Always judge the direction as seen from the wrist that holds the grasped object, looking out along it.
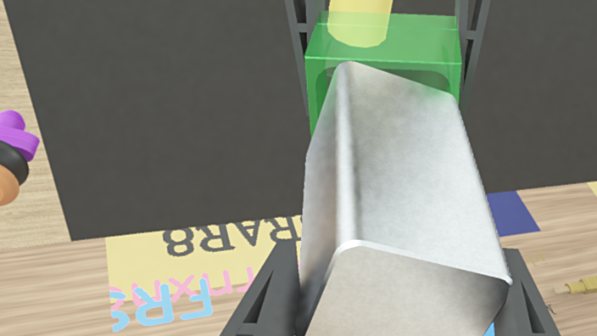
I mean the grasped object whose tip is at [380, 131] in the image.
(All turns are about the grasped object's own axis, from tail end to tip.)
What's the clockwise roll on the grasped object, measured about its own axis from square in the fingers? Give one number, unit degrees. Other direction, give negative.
+19

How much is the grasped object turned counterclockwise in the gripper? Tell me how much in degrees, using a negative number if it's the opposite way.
-19

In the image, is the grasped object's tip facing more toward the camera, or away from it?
away
